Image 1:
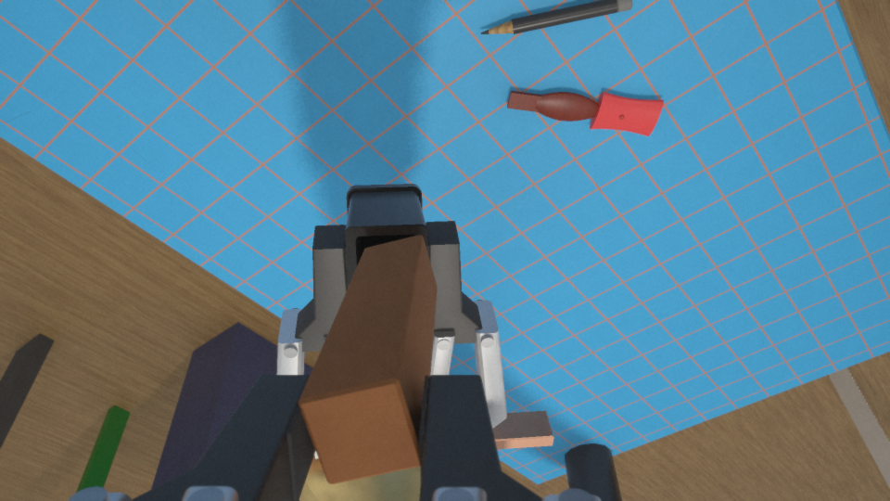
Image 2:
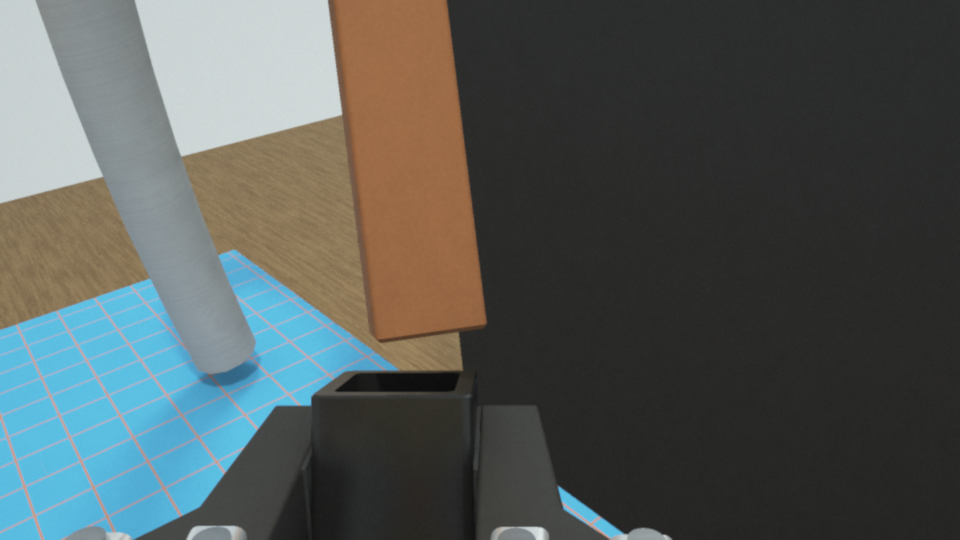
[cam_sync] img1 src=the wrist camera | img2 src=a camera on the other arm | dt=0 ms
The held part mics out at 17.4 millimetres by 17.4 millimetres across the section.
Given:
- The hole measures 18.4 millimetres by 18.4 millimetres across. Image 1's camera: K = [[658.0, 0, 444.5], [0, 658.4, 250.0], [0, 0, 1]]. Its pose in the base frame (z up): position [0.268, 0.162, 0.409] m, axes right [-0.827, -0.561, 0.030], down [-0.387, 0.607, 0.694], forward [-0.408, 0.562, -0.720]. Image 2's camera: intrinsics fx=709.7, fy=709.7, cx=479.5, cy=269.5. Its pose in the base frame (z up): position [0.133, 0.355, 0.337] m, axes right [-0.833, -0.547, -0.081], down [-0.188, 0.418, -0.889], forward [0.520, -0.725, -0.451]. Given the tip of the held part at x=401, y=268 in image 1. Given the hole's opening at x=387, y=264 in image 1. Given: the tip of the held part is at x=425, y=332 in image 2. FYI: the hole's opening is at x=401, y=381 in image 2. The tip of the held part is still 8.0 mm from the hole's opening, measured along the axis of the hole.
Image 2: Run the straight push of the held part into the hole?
Not yet. Swing the held part's rear end 7 degrees right, pivoting on its leading end. Turn it 14 degrees clockwise, as seen from its rear end. Shift the held part 4 mm left and 1 mm to the near side. Then slide it straight in.
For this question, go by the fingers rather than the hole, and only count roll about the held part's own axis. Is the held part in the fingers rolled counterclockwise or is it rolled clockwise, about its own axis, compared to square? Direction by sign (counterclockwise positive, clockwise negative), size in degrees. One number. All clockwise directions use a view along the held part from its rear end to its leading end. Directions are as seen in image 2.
14
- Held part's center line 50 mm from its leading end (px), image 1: x=382, y=345
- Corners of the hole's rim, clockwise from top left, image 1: x=355, y=236, x=417, y=234, x=418, y=291, x=358, y=294
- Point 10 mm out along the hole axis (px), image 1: x=388, y=275
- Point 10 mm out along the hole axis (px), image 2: x=401, y=320
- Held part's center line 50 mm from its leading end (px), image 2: x=388, y=30
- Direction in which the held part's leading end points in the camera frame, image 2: [0.12, 0.99, 0.01]
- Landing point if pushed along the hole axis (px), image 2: x=426, y=380
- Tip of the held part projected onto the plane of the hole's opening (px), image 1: x=400, y=259
